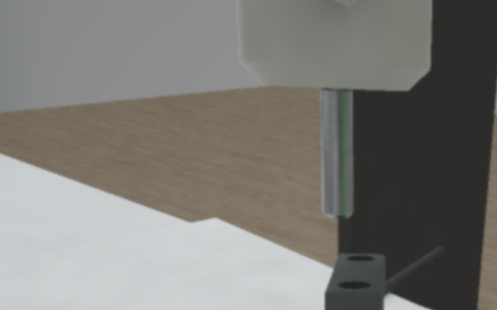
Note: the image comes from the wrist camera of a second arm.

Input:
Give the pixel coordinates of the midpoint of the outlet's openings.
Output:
(357, 270)

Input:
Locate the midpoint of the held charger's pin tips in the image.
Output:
(337, 204)

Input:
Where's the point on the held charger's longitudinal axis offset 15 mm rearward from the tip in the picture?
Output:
(336, 103)

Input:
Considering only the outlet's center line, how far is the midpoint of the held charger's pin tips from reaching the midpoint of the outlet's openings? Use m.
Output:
0.0103 m

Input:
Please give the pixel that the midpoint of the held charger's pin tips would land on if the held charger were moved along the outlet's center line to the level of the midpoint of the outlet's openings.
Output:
(338, 269)

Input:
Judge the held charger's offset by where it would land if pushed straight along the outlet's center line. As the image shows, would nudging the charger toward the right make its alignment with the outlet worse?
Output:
No

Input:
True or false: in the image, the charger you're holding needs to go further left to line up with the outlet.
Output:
False

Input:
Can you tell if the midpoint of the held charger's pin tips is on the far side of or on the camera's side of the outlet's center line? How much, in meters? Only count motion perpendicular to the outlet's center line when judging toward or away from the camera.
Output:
0.0009 m to the far side

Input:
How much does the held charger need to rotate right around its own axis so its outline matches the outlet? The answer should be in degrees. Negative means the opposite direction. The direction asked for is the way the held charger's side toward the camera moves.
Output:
-4.3
